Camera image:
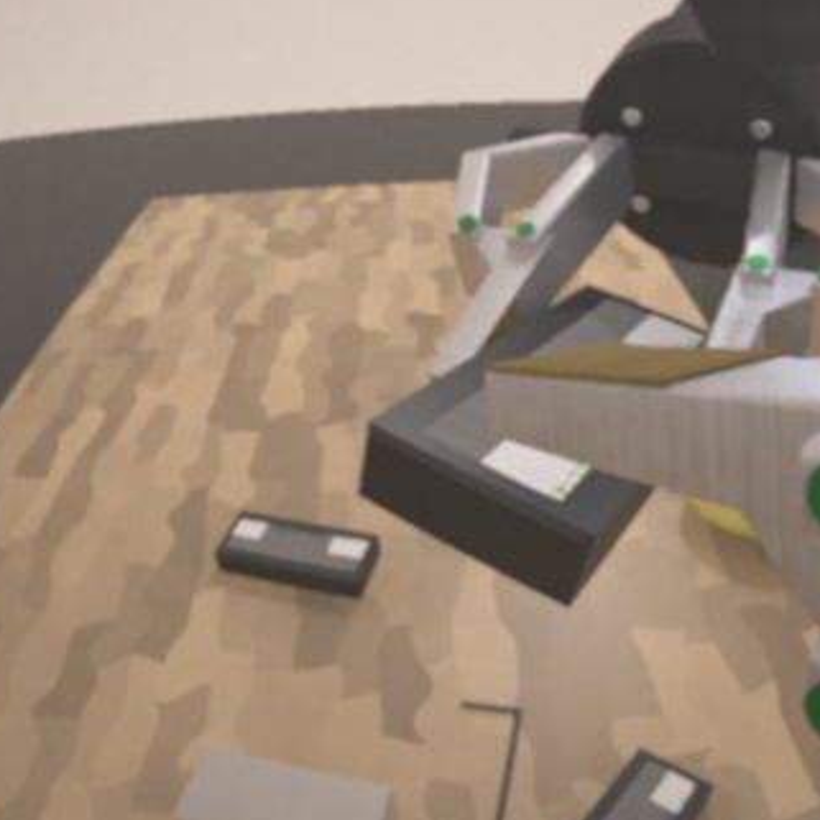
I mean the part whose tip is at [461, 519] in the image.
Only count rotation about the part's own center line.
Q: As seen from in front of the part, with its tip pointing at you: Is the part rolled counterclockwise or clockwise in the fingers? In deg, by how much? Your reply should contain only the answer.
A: clockwise, 12°
